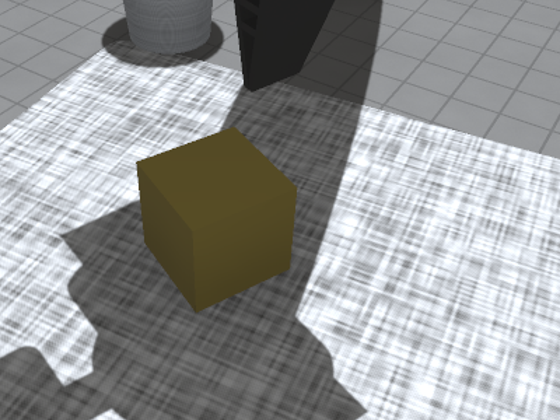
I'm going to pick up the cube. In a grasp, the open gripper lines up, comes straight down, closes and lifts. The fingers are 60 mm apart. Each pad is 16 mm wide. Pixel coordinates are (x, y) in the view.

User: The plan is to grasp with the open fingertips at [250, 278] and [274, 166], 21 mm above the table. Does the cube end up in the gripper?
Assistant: No.
